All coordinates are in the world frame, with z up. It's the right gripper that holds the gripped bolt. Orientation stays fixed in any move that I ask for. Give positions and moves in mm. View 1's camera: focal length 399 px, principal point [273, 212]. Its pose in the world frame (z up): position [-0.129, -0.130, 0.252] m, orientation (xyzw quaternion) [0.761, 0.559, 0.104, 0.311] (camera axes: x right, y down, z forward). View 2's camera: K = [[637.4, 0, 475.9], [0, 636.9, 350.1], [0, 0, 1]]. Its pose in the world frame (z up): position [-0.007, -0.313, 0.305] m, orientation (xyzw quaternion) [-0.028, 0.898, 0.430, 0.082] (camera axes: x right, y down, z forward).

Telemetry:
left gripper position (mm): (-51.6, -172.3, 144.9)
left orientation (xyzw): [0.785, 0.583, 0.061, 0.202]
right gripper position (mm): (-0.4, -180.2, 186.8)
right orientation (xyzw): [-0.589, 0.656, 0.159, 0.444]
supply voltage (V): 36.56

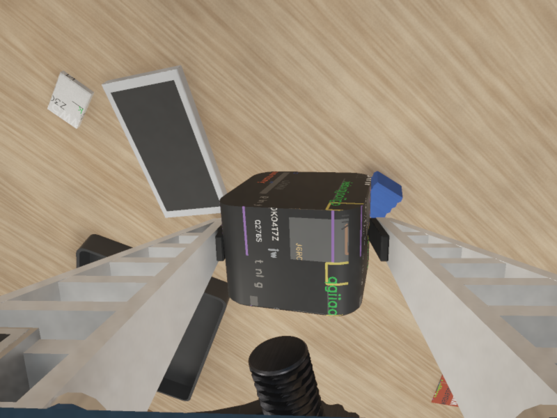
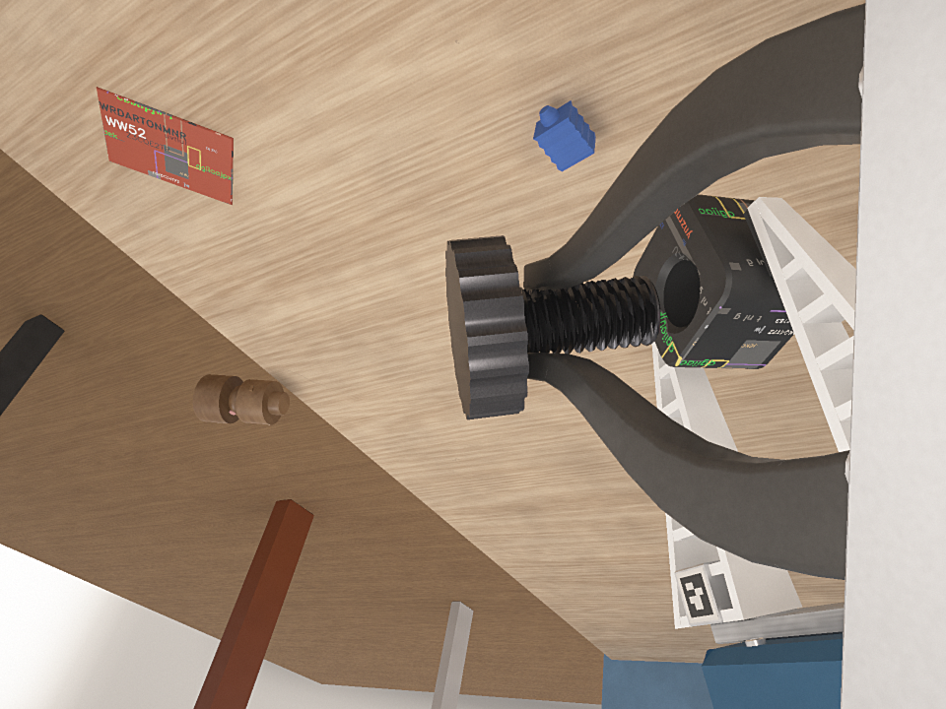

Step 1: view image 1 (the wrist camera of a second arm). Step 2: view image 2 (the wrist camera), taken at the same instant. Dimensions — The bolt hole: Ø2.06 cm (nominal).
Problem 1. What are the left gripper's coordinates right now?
(-51.6, -172.3, 144.9)
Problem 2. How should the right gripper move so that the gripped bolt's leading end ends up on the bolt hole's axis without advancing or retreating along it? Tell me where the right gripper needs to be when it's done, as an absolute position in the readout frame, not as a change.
(5.2, -174.5, 174.3)
